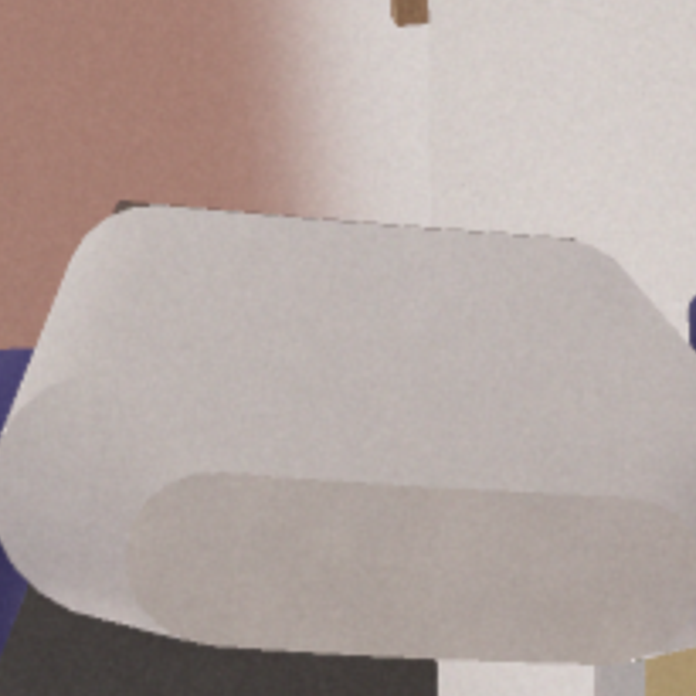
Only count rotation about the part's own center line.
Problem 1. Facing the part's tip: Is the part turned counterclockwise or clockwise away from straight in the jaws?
counterclockwise
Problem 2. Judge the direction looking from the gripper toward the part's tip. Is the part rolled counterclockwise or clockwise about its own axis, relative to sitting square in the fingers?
clockwise
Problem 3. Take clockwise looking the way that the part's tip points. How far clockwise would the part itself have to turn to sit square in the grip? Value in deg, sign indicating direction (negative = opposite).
-10
